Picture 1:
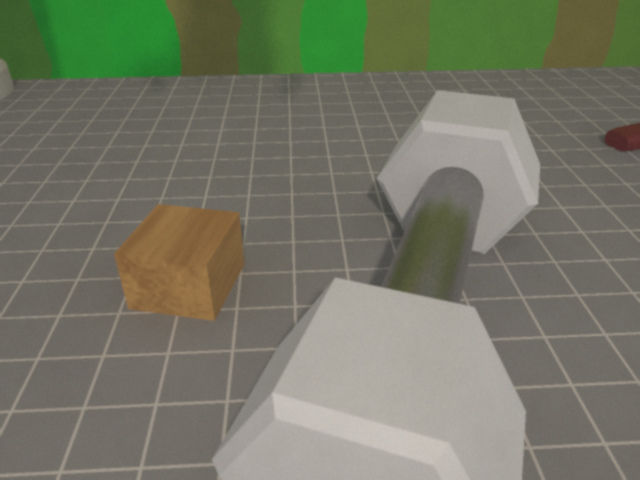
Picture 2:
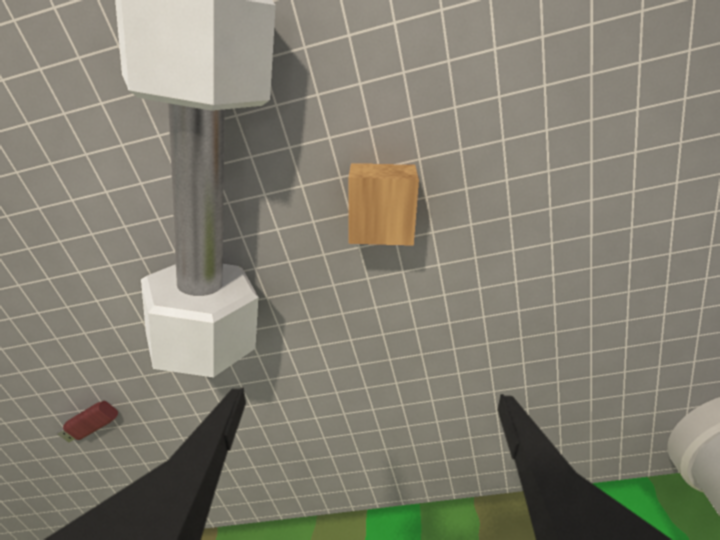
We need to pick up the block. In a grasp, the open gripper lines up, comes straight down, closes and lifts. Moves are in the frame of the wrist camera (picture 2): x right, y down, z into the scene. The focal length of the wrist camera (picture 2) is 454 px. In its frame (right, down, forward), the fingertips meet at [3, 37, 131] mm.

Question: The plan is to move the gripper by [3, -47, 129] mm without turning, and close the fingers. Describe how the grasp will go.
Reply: The fingers miss it, and close on air.
